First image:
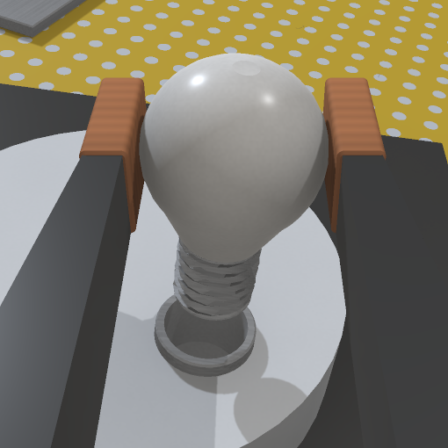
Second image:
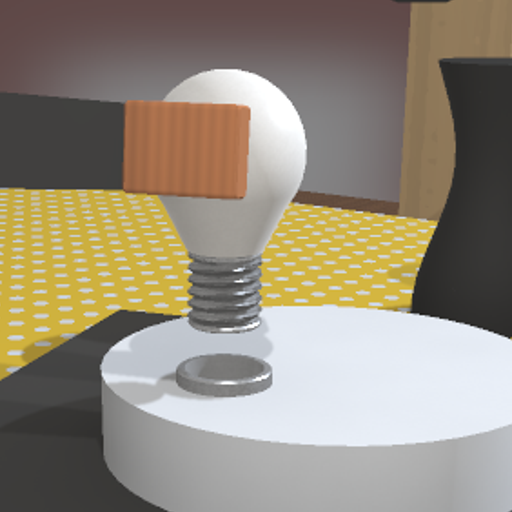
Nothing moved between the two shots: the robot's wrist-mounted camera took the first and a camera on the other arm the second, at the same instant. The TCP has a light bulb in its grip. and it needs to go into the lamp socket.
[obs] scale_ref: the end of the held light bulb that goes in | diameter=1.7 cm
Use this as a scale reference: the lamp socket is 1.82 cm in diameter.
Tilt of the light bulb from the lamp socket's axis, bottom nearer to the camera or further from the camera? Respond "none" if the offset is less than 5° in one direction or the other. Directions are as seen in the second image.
none
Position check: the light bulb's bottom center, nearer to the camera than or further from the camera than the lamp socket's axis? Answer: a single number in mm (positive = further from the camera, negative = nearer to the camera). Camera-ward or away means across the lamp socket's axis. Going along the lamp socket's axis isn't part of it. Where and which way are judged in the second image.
-0.3
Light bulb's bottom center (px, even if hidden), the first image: (212, 291)
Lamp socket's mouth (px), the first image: (206, 323)
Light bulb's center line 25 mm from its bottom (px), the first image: (226, 200)
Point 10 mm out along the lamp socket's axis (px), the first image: (211, 291)
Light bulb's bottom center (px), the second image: (224, 324)
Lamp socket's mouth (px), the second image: (224, 367)
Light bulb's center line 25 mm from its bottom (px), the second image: (225, 212)
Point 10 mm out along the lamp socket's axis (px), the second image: (224, 324)
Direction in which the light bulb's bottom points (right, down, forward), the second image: [0.00, 0.94, 0.35]
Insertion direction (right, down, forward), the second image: [-0.01, 0.94, 0.35]
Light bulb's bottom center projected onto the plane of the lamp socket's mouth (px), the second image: (224, 367)
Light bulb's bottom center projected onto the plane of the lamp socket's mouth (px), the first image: (207, 323)
